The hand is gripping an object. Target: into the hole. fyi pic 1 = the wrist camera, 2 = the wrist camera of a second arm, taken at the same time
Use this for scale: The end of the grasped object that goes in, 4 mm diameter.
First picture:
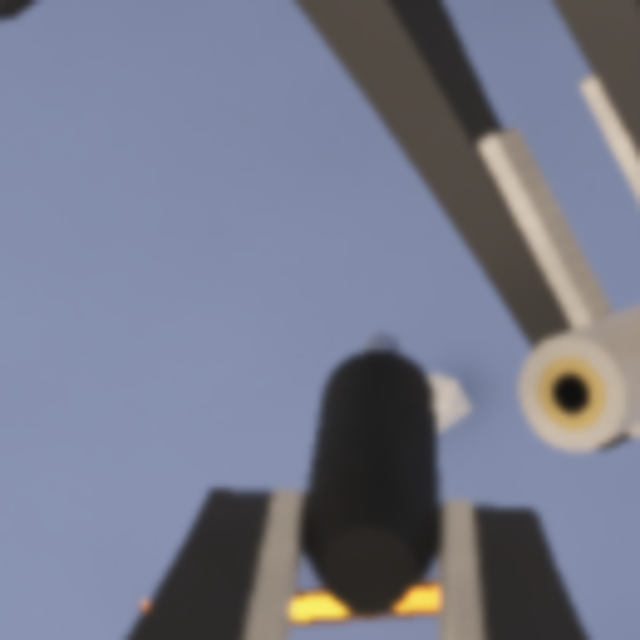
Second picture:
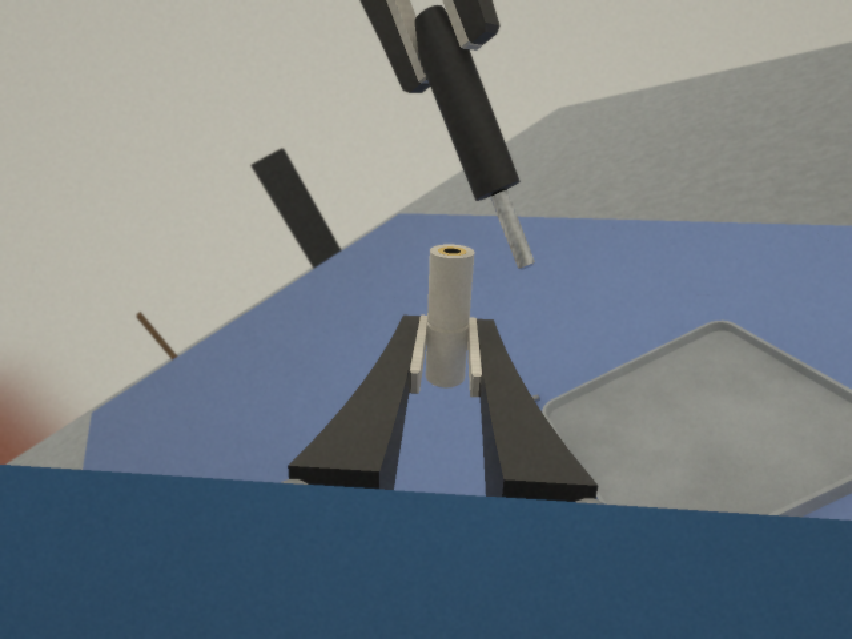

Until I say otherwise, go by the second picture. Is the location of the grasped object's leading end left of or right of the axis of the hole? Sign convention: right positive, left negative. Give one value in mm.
18

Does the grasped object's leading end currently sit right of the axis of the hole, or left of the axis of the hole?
Right

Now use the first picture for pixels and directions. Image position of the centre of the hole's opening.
(571, 393)

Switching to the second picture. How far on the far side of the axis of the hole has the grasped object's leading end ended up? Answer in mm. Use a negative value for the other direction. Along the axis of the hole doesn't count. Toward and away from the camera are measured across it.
-10

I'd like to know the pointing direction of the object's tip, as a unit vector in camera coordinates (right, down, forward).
[0.38, 0.92, 0.09]

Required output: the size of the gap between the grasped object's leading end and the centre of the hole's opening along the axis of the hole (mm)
1 mm

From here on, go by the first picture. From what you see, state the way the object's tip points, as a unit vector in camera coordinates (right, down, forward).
[0.05, -0.35, 0.94]

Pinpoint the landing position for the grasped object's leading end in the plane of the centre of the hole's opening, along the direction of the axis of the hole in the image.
(386, 349)

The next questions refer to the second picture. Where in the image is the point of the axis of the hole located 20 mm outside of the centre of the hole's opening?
(456, 167)

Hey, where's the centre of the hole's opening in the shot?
(452, 251)

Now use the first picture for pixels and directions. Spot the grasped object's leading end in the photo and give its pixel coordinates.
(381, 350)

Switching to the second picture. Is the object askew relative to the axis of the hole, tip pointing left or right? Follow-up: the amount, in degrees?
Right, 27 degrees

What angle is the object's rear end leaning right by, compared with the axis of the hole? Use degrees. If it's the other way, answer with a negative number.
-27

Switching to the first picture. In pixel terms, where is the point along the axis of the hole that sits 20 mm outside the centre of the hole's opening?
(465, 441)

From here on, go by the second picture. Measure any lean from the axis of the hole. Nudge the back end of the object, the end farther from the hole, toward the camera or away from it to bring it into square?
Toward the camera

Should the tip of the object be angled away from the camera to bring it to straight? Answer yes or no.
yes

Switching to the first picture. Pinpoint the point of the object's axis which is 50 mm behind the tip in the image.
(371, 533)

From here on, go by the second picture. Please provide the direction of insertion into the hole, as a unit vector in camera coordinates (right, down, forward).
[-0.03, 0.90, 0.44]

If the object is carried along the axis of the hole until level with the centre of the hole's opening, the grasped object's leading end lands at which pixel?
(526, 271)

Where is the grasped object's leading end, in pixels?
(527, 267)

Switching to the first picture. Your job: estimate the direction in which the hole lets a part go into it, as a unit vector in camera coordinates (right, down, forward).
[0.57, -0.25, 0.78]

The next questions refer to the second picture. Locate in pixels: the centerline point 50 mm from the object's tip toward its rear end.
(442, 50)

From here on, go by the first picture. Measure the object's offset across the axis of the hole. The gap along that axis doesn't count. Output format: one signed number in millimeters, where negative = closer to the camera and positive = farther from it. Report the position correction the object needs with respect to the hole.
-18

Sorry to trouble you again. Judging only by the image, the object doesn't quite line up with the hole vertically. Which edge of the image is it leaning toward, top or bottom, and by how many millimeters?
Top, 11 mm
